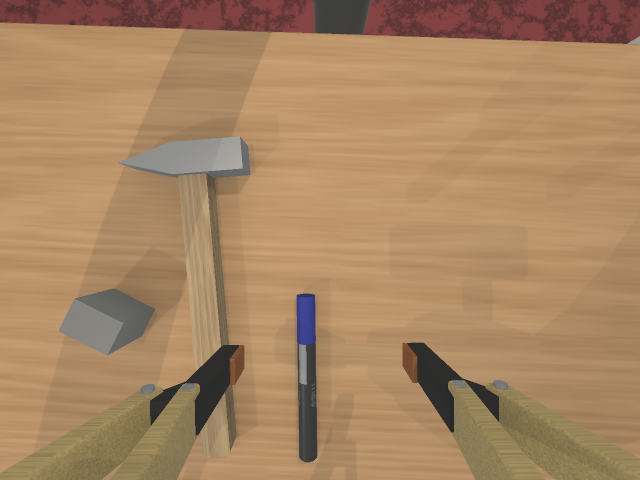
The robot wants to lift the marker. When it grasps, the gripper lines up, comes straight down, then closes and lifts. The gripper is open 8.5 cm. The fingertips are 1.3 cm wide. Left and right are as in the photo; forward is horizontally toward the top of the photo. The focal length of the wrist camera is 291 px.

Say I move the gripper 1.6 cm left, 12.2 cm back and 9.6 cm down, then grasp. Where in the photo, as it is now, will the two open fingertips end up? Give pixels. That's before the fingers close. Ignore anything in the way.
(255, 448) and (352, 447)

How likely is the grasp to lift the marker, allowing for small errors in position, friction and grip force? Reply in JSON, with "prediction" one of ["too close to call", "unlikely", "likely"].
{"prediction": "likely"}

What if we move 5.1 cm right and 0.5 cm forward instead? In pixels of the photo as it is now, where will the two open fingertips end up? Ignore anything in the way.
(339, 348) and (498, 346)

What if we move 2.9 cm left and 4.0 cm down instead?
(216, 332) and (342, 330)
